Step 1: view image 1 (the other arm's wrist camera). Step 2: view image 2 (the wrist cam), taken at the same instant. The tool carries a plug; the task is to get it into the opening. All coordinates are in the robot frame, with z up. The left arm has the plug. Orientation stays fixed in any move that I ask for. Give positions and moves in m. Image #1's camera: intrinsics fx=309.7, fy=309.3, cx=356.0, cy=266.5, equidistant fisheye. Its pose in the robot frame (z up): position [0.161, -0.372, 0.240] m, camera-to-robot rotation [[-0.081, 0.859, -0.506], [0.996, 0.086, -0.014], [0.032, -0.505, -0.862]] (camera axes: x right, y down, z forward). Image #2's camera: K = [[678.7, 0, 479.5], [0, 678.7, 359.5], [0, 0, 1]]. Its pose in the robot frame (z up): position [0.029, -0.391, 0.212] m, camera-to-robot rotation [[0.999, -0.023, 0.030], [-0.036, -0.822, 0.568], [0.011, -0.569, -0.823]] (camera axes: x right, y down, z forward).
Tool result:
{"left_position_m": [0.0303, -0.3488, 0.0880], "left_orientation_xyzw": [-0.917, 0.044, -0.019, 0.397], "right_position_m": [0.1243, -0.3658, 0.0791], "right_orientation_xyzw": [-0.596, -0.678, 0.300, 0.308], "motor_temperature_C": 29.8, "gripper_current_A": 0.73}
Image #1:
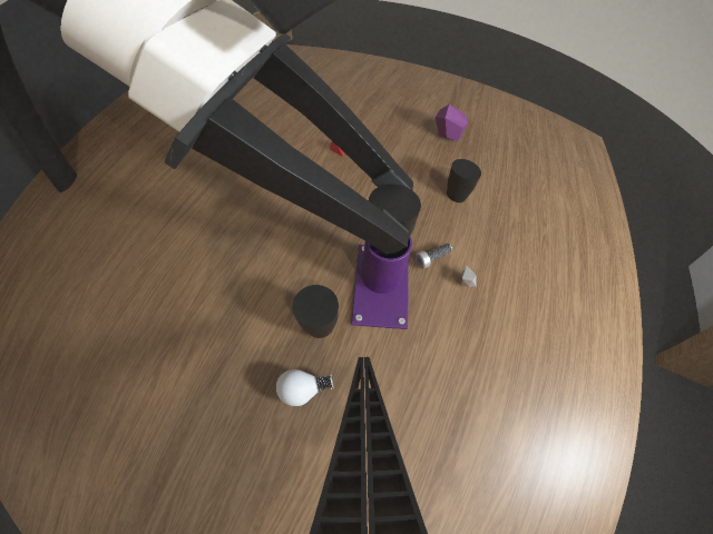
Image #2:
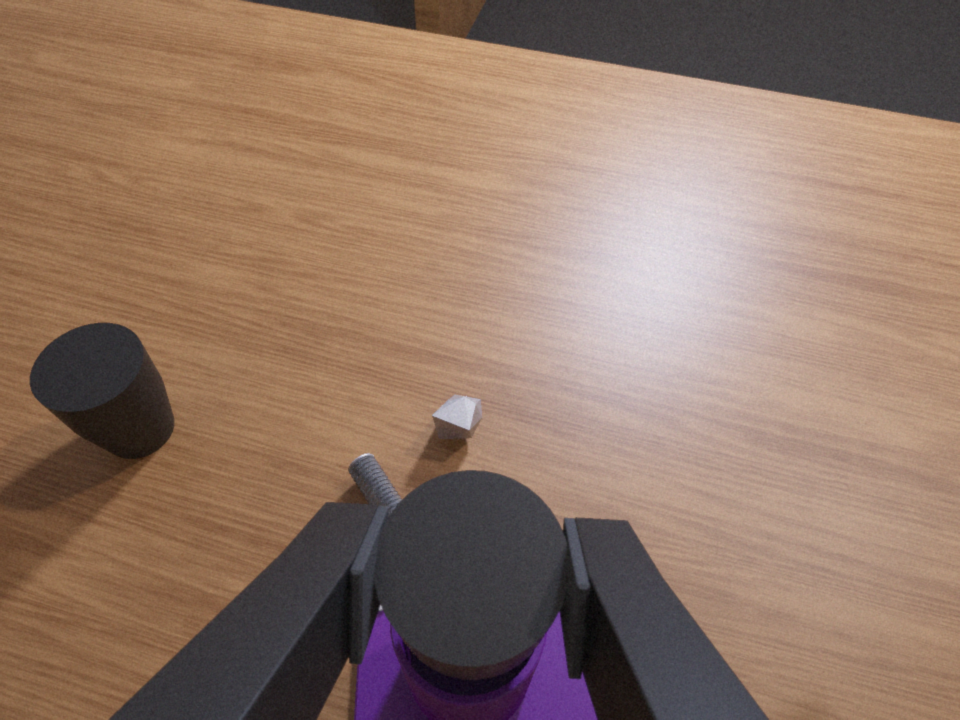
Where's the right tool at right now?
[0.1243, -0.3658, 0.0791]
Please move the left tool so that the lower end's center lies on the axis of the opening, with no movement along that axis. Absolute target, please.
[0.0293, -0.3486, 0.0880]
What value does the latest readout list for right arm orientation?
[-0.596, -0.678, 0.300, 0.308]
